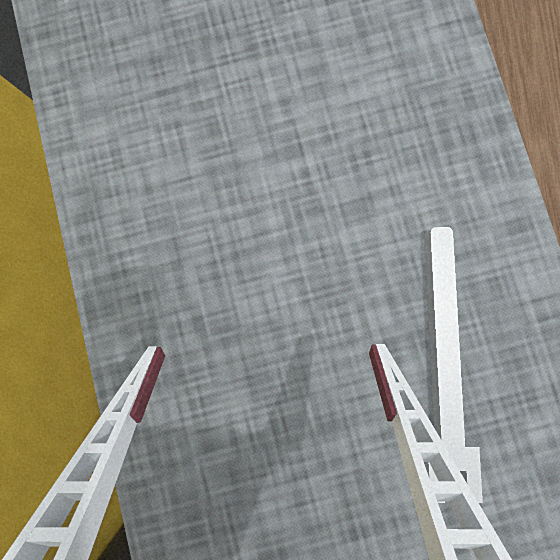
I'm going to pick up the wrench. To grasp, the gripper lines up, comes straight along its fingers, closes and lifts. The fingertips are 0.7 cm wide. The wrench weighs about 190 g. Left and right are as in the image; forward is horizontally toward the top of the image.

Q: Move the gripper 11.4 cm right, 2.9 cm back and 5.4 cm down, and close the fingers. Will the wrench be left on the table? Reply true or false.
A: false

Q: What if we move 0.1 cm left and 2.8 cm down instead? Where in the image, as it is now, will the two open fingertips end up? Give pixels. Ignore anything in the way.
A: (184, 341) and (353, 339)

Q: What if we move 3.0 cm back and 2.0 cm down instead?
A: (179, 401) and (359, 400)
